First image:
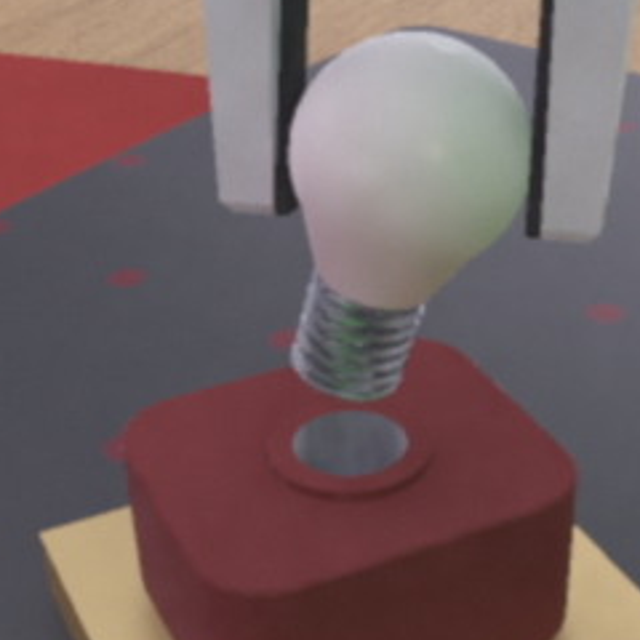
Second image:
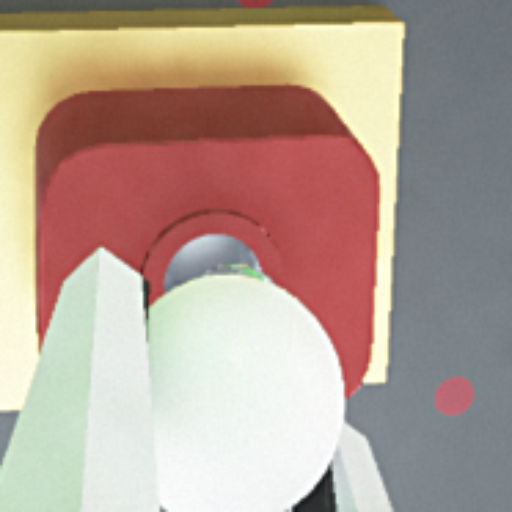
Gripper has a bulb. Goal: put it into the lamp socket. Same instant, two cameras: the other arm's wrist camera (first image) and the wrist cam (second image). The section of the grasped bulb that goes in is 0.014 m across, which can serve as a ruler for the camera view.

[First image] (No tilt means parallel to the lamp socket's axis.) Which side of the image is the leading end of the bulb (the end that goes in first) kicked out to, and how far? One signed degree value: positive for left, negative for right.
16°

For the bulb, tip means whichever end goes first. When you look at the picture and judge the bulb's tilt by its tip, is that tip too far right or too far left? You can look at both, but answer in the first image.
The tip is too far left.

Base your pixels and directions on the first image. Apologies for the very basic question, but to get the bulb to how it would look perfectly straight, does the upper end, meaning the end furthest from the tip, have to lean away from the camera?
Yes

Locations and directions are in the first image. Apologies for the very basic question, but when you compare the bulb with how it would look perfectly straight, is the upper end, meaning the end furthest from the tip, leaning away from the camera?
No

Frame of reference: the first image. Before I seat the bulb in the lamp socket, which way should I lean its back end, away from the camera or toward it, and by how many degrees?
Away from the camera, by 4 degrees.

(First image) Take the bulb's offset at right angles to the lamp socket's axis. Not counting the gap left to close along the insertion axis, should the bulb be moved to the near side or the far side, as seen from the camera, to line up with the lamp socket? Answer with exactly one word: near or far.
far
